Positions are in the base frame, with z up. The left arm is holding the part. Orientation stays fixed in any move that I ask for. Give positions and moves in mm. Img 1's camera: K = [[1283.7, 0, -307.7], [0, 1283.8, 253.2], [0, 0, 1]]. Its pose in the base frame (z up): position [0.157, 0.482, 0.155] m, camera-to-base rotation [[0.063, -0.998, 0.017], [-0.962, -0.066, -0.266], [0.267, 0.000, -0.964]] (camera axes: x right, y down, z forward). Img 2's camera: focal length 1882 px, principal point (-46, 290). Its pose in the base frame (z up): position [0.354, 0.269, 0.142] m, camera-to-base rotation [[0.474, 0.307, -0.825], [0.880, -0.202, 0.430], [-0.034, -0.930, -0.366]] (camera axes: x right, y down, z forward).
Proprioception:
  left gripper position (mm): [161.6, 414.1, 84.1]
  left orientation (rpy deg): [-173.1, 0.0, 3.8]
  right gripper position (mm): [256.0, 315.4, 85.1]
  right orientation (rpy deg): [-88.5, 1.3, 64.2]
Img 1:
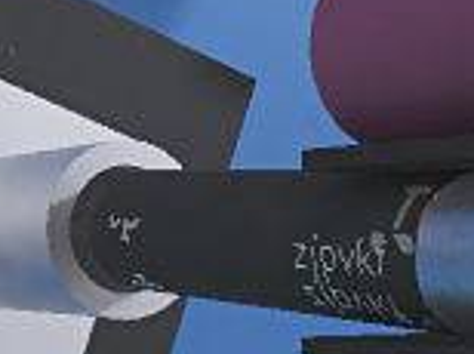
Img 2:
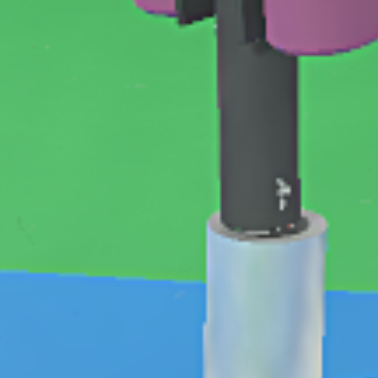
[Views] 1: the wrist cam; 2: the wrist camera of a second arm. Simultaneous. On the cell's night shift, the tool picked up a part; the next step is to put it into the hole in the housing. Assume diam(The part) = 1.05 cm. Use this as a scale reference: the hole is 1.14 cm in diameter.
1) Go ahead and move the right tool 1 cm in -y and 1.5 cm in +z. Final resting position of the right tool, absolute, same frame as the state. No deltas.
[256.0, 305.4, 100.1]
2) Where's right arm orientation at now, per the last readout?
[-88.5, 1.3, 64.2]
